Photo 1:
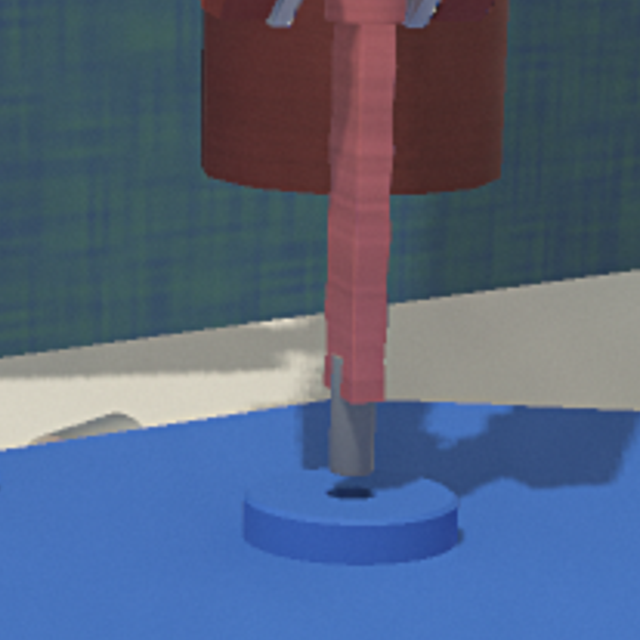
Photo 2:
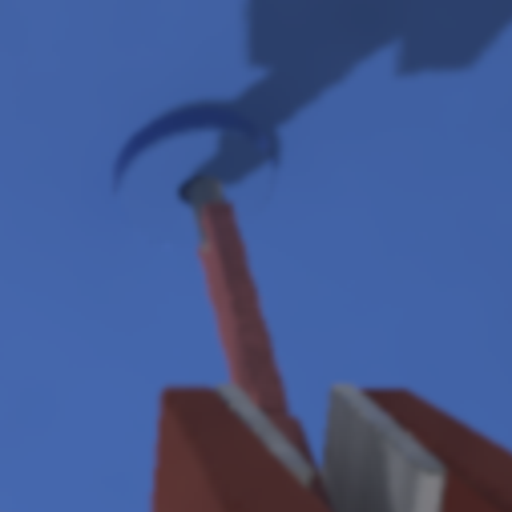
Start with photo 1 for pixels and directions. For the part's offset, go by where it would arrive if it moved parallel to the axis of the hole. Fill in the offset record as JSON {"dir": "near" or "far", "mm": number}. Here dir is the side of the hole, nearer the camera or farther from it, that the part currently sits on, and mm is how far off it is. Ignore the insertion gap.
{"dir": "far", "mm": 1.6}
